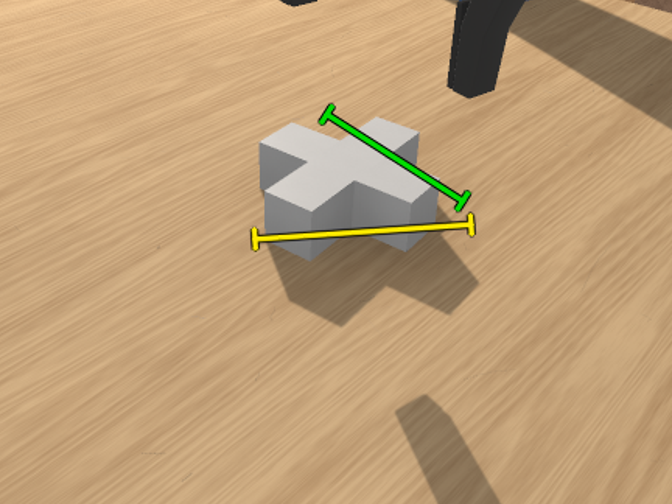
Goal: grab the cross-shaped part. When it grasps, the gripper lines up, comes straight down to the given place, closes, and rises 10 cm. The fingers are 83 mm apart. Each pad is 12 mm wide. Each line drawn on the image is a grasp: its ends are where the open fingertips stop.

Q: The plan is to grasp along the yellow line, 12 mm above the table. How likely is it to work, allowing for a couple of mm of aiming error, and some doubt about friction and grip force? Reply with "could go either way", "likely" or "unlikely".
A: unlikely
